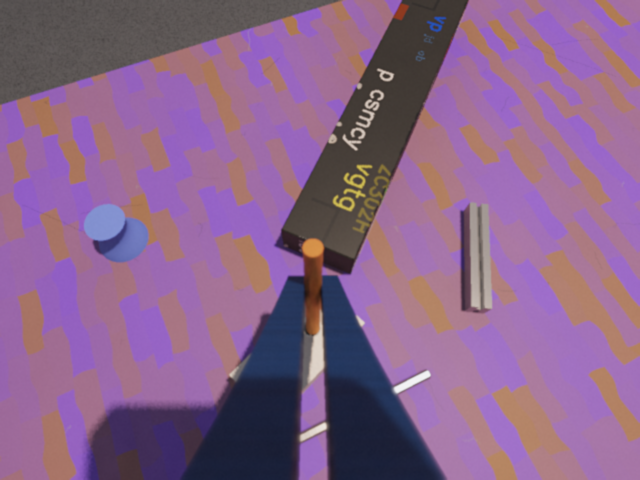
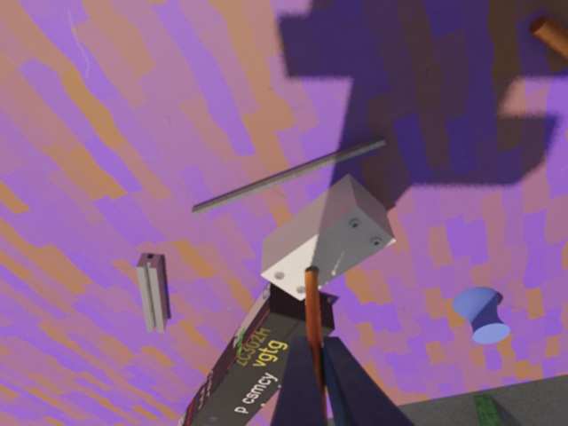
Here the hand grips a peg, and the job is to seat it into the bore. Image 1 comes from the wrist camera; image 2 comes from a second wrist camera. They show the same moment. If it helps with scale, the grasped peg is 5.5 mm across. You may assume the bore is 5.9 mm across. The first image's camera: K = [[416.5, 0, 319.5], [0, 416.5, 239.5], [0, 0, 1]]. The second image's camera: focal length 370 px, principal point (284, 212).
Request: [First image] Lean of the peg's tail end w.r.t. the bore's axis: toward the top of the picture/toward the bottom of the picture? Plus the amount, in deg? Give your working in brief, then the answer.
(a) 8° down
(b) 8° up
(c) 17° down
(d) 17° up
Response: Tip at (313, 327)
50 mm back along its center line: (313, 271)
If it were straight, that would be at (312, 294)
The difference has a component of 23.3 px toward the top of the picture
At about 3.33 px/mm, that's 23.3 / 3.33 = 7.0 mm
Its tail end leans asin(7.0 / 50) = 8° that way, so its tip points toward the bottom of the picture
Final answer: b
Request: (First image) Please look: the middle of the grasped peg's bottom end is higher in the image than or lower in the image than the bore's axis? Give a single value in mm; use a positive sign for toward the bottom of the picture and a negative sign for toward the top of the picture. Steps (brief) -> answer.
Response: Tip at (313, 327), bore at (311, 328)
Gap along the axis ≈ 2.1 mm
Pushed straight in, it lands at (313, 328)
Its miss has a component of 0.5 px toward the bottom of the picture
Scale that way ≈ 2.51 px/mm
Offset = 0.5 / 2.51 = 0.2 mm
Final answer: 0.2
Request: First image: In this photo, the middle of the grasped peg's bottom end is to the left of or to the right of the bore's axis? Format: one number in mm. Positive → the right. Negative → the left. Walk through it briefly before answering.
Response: Tip at (313, 327), bore at (311, 328)
Gap along the axis ≈ 2.1 mm
Pushed straight in, it lands at (313, 328)
Its miss has a component of 1.6 px to the right
Scale that way ≈ 2.49 px/mm
Offset = 1.6 / 2.49 = 0.6 mm
Final answer: 0.6
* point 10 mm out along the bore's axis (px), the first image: (311, 323)
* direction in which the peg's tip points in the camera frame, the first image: [-0.01, 0.51, 0.86]
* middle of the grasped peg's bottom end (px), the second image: (310, 275)
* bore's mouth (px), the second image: (312, 271)
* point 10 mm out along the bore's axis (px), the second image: (313, 290)
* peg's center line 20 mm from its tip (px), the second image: (313, 320)
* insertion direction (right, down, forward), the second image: [0.00, -0.63, 0.78]
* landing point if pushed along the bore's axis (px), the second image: (310, 271)
